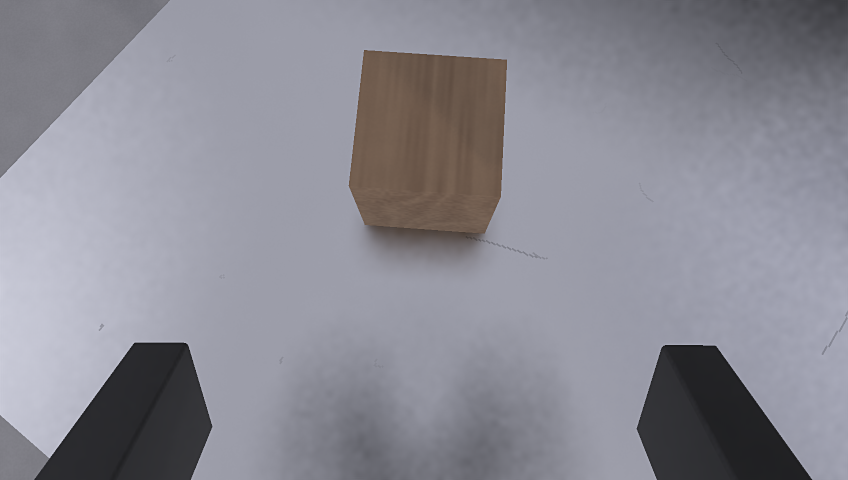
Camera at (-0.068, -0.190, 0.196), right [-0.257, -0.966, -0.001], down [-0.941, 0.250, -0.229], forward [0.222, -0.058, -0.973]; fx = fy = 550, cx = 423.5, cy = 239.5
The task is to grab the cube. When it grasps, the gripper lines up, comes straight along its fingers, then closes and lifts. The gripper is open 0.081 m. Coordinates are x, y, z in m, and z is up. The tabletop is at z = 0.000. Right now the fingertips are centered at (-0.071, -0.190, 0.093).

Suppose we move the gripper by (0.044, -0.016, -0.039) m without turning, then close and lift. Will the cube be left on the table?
Yes

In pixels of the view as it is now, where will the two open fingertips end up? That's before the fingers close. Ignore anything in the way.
(290, 203) and (589, 204)
